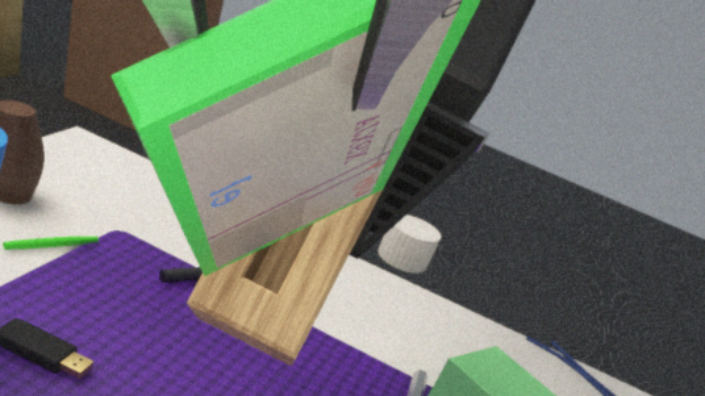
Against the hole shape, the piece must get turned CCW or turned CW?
CCW

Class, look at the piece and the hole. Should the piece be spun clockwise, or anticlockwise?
anticlockwise

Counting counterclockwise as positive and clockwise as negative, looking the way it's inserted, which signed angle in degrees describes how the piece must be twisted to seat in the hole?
36°

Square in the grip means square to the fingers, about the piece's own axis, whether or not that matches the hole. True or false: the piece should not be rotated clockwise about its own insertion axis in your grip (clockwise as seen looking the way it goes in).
False

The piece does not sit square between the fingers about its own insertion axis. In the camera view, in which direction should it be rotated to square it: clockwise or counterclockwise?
Clockwise

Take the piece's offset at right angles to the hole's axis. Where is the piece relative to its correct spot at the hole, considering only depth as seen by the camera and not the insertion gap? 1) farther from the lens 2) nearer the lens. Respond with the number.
2

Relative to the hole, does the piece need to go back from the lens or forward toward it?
Back from the lens, 14.4 mm.

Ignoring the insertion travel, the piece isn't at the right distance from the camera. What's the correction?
Move it farther from the camera.

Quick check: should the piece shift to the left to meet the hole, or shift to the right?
It should shift to the right.

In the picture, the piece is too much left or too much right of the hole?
Too much left

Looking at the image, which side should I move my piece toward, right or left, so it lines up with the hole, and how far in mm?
Right, 5.0 mm
